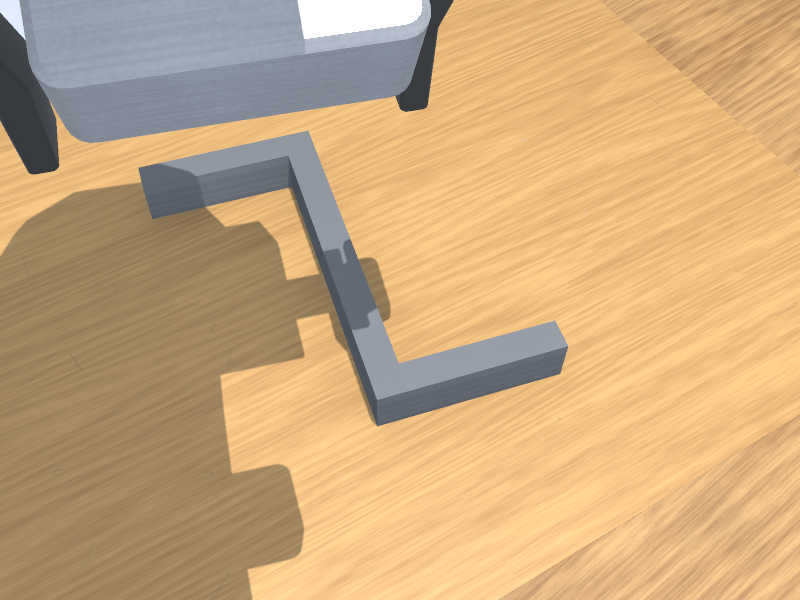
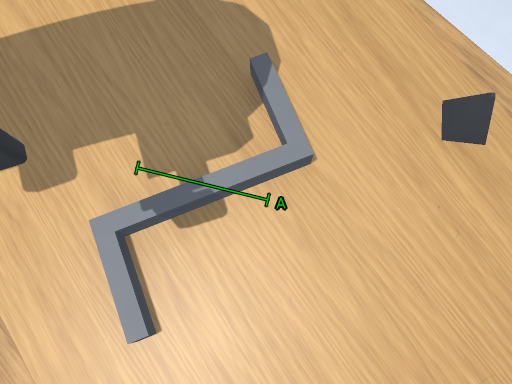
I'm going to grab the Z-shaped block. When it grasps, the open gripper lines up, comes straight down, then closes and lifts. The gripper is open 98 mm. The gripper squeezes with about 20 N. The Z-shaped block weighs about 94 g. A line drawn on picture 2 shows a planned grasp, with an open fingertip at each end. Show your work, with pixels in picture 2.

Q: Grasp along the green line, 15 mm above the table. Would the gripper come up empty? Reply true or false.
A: Open fingertips: (137, 167) and (267, 199)
Way in: clear.
The fingers overlap it by 9 mm from their tips.
Width at the pads: 48 mm
Once gripped, the pads press on it head-on.
Weight: about 94 g
Center of mass: (204, 190), 6 mm horizontally from the middle of where it's gripped
The pads can hold that.
Answer: false
